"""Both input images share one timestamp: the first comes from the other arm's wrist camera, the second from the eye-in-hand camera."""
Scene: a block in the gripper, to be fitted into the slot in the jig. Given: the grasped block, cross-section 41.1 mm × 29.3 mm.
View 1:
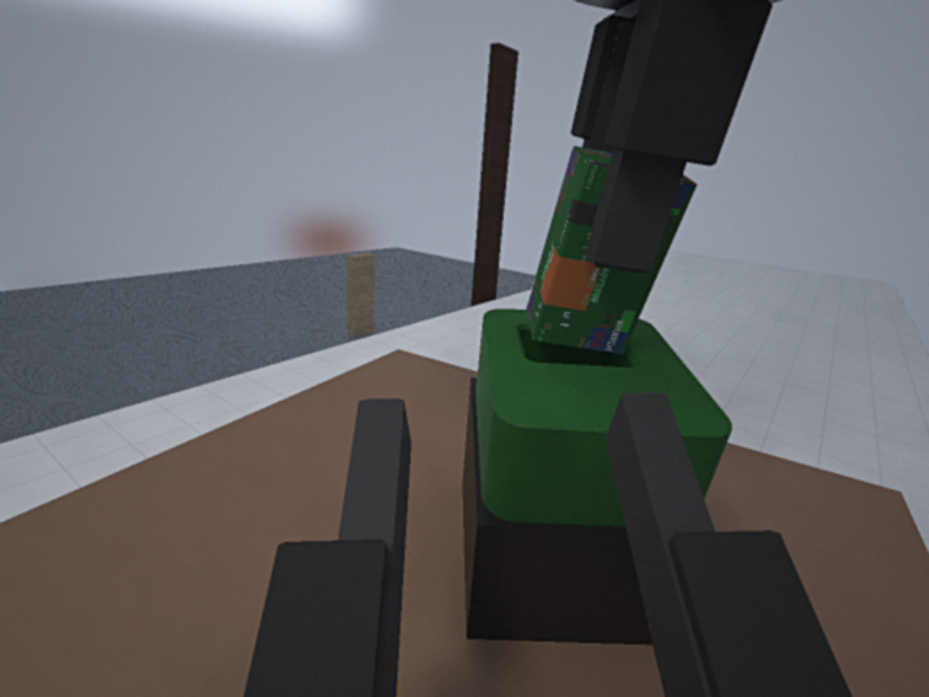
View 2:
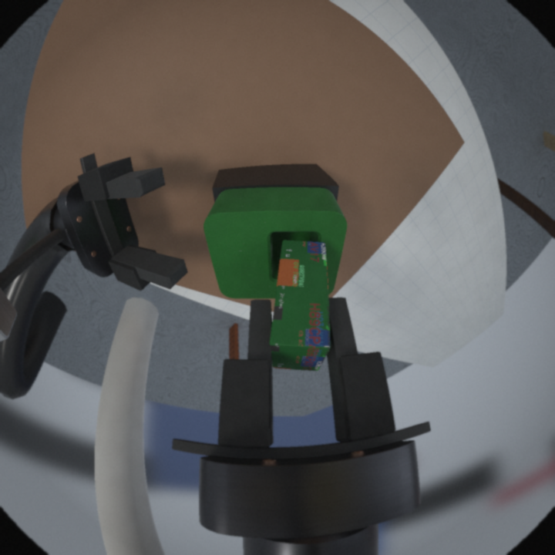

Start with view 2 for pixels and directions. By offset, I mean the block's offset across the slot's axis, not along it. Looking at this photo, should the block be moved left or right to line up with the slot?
It should be moved left.

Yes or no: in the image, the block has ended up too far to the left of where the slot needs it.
No

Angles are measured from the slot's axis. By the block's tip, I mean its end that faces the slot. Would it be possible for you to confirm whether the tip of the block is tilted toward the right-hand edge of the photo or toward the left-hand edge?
It is tilted toward the right-hand edge.

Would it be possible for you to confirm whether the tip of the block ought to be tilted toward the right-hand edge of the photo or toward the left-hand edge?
It ought to be tilted toward the left-hand edge.

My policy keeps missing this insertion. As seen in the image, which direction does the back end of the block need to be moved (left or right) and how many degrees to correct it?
Right, 6.3 degrees

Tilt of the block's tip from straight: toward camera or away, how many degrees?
Toward, 5.8°

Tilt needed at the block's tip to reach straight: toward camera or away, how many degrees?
Away, 5.8°

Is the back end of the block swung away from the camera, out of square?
Yes
